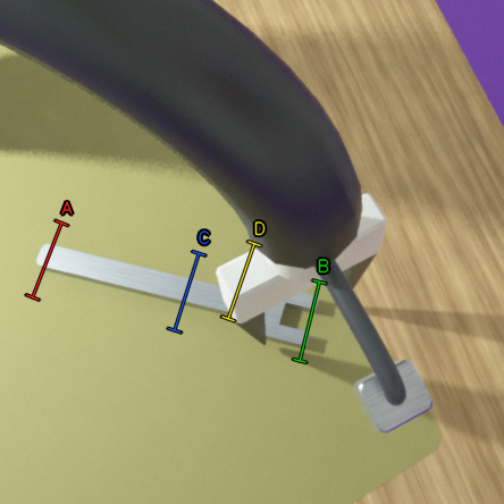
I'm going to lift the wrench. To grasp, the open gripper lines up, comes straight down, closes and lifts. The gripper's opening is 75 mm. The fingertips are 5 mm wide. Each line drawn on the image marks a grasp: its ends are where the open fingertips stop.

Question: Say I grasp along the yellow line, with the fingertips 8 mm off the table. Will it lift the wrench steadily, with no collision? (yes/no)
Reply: no
